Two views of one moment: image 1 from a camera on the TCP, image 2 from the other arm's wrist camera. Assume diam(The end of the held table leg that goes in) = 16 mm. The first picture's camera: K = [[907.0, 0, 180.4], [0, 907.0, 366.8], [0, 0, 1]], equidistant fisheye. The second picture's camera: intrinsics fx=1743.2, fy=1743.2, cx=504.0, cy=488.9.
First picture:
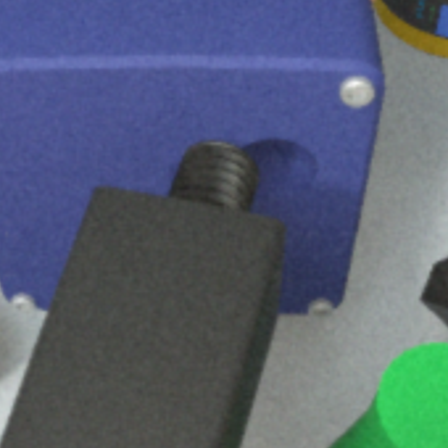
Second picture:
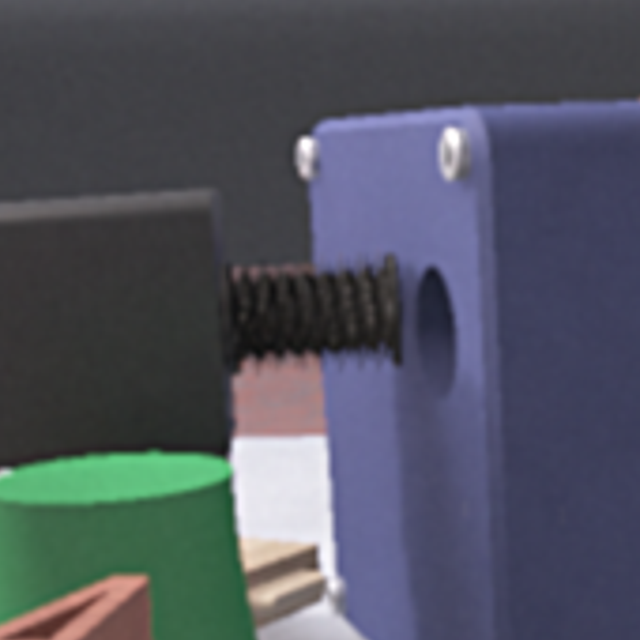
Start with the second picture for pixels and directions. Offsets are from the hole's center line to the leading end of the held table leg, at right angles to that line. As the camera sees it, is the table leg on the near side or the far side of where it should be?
the far side
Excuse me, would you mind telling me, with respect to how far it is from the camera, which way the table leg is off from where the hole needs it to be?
Too far from the camera
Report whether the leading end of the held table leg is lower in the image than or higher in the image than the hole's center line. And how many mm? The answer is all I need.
3.4 mm higher
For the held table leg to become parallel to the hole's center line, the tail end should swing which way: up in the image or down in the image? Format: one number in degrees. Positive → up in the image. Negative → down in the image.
-1
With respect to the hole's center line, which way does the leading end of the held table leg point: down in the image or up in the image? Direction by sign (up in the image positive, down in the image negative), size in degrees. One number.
-1
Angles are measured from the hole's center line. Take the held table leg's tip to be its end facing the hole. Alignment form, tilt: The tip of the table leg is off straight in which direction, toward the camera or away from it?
The tip is off straight by 13° toward the camera.
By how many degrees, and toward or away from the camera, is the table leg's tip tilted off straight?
13 degrees, toward the camera.
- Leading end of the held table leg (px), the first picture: [221, 166]
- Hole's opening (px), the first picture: [273, 169]
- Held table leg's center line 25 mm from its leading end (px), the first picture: [187, 269]
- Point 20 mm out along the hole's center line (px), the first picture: [275, 250]
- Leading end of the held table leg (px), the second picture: [398, 309]
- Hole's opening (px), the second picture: [435, 332]
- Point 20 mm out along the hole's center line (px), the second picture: [283, 344]
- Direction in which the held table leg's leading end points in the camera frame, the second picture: [0.99, -0.07, 0.12]
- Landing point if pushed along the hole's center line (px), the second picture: [411, 308]
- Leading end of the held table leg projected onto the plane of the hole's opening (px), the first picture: [221, 160]
